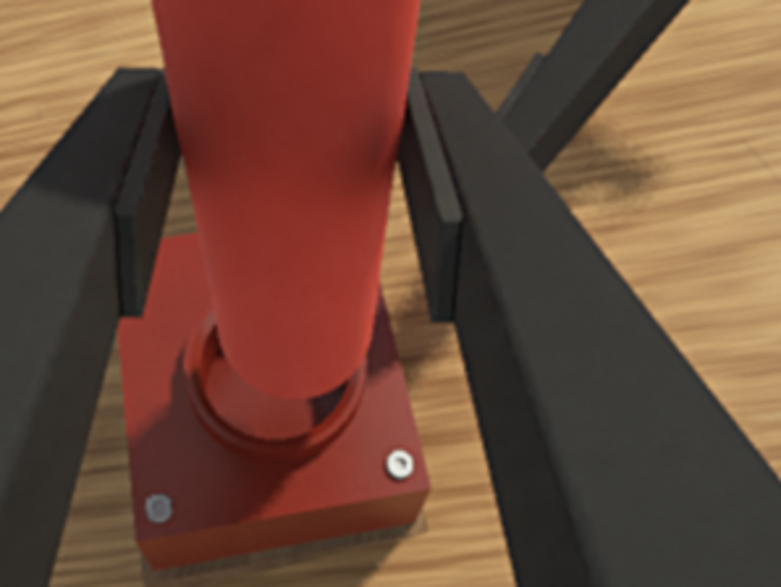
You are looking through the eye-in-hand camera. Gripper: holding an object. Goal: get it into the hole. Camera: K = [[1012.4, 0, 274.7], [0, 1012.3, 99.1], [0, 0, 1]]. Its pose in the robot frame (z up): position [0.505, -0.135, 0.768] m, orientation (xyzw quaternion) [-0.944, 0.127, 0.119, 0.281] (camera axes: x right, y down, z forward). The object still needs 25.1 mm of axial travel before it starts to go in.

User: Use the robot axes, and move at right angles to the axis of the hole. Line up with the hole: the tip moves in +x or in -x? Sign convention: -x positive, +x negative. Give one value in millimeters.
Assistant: +4
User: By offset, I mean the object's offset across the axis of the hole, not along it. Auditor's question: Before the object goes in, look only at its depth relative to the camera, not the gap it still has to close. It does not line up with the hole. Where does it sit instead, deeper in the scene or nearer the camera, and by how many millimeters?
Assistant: Nearer the camera, 2 mm
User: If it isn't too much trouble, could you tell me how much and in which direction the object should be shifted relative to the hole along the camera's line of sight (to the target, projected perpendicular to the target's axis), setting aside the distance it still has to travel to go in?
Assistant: 2 mm away from the camera
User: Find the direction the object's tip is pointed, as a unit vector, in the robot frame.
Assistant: [-0.27, 0.02, -0.96]
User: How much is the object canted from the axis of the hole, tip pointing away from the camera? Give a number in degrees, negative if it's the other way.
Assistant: +1
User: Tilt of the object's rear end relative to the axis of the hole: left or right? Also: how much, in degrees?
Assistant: 1° left
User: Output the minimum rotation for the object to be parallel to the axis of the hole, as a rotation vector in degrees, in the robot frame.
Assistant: [-1, 1, 0]
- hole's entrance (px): (275,360)
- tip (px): (294,322)
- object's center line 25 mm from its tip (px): (293,268)
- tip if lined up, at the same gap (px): (273,314)
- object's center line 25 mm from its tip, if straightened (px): (295,266)
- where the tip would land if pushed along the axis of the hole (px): (294,367)
